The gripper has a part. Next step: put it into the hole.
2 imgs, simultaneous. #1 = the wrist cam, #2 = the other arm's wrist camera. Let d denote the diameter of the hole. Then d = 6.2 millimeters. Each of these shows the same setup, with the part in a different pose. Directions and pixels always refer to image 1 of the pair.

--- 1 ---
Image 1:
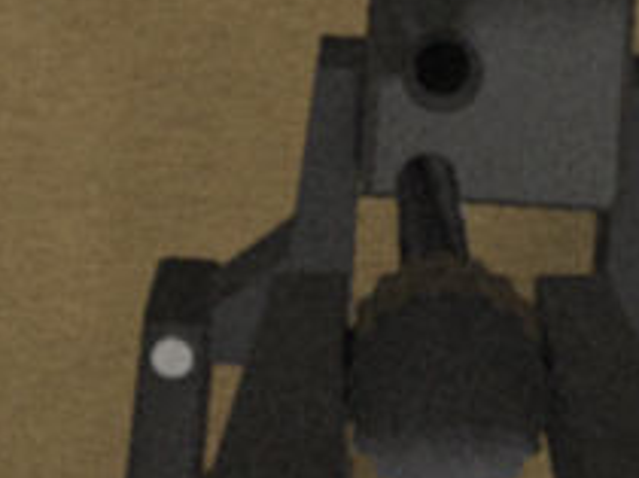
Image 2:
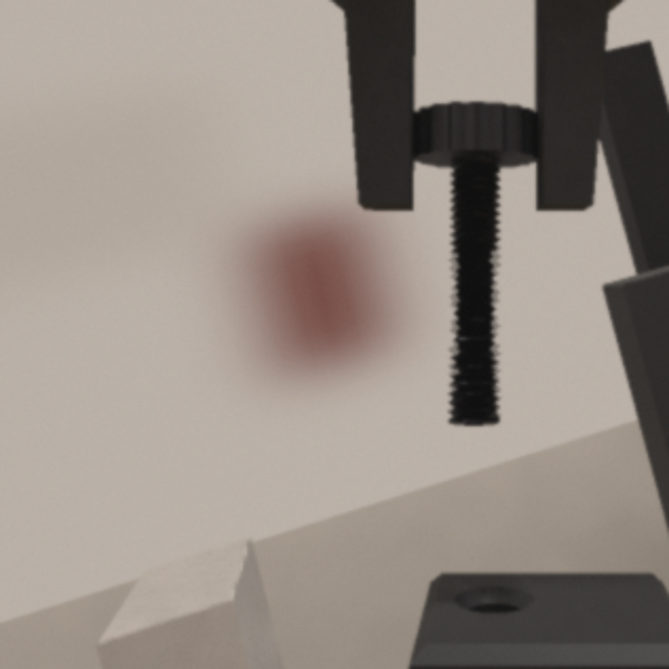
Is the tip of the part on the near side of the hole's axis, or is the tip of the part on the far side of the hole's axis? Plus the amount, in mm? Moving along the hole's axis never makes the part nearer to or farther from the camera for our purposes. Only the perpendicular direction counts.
2.8 mm to the far side

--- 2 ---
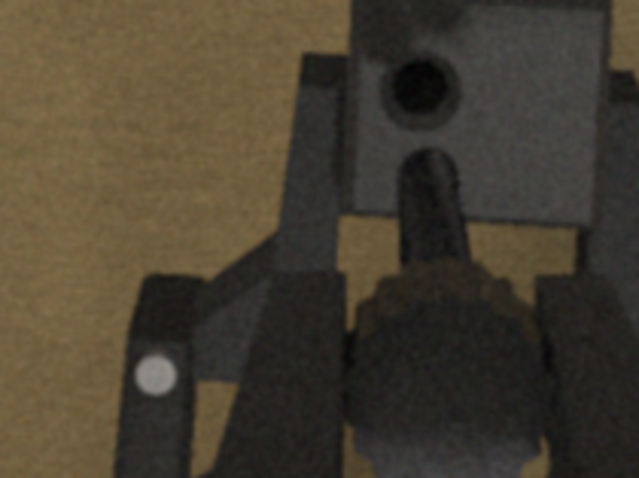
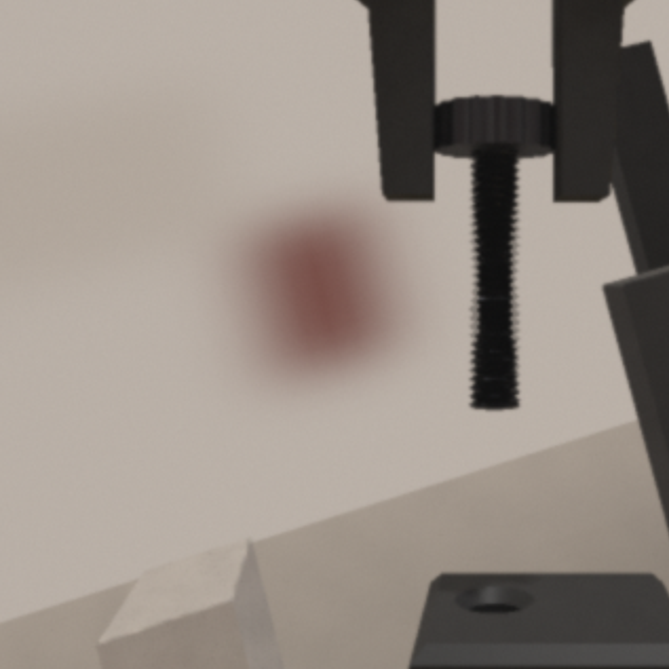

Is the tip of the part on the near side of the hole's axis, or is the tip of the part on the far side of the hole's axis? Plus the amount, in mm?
0.0 mm
